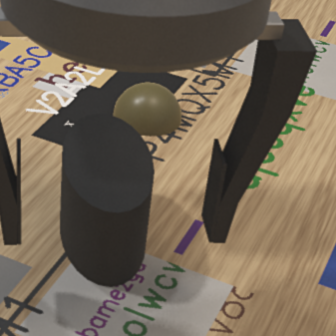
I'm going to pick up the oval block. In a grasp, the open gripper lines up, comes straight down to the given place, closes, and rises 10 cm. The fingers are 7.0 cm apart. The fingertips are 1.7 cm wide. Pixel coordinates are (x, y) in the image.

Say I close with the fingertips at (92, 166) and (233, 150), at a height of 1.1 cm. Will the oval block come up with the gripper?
No.
